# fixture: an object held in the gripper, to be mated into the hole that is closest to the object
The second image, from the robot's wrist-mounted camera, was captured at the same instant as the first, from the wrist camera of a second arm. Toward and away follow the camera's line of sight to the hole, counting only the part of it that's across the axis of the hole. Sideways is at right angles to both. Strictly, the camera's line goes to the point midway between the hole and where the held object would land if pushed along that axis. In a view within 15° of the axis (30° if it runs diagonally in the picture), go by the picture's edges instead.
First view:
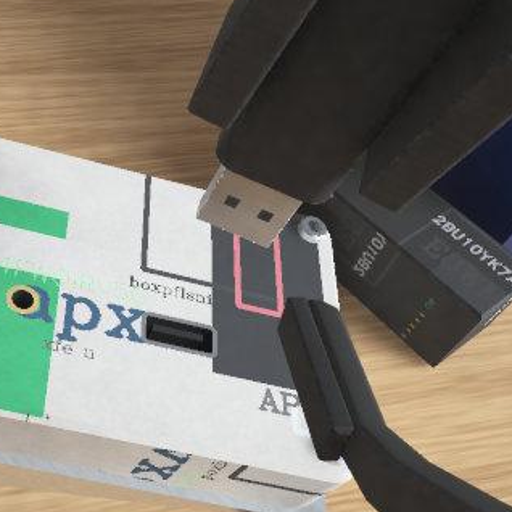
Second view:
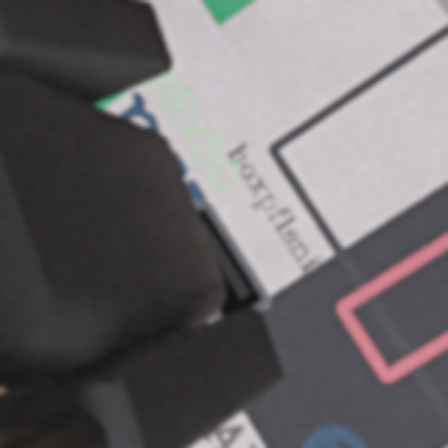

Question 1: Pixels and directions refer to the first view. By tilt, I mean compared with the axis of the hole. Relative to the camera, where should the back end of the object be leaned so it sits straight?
Toward the camera
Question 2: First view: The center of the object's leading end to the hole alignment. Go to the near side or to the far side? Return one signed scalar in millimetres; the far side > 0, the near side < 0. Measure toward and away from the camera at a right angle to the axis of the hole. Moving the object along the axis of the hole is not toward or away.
-3
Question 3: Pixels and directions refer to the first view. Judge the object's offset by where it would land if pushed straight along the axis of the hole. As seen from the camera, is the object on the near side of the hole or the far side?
far
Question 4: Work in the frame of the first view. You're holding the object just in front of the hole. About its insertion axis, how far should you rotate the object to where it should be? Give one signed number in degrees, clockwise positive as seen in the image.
-12°
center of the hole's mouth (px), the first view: [179, 334]
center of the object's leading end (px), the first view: [233, 224]
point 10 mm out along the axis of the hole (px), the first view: [201, 304]
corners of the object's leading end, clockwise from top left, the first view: [199, 199], [270, 229], [267, 249], [194, 219]
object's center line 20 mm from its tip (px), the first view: [301, 124]
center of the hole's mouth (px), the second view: [215, 264]
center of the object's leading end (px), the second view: [180, 233]
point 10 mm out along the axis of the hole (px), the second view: [192, 267]
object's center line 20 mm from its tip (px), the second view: [123, 231]
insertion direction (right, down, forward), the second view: [0.31, 0.08, 0.95]
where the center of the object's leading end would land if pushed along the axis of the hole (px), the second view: [241, 232]
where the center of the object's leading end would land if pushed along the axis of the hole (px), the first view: [172, 312]
